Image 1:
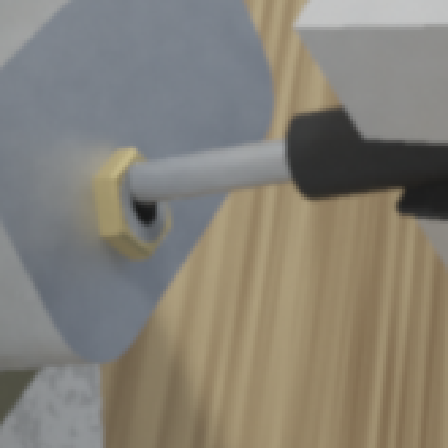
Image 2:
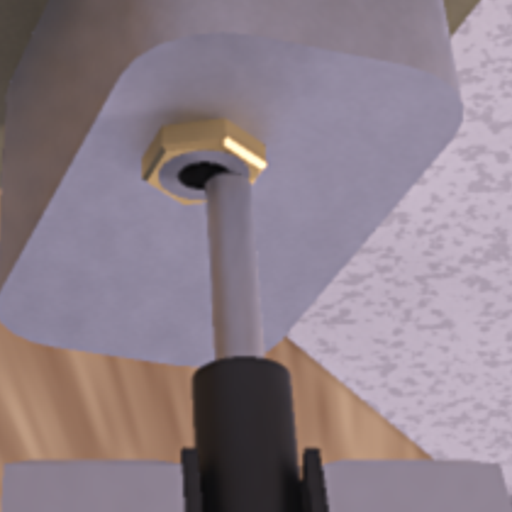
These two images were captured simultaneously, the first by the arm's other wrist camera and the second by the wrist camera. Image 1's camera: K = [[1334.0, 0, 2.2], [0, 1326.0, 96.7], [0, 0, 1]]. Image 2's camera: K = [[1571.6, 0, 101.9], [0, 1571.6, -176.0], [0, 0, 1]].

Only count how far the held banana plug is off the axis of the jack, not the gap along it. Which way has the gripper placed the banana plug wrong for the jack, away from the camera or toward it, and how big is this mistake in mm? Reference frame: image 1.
Toward the camera, 1.1 mm.
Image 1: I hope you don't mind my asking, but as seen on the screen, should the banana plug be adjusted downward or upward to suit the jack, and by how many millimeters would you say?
Downward, 1.8 mm
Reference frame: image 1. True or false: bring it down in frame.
True
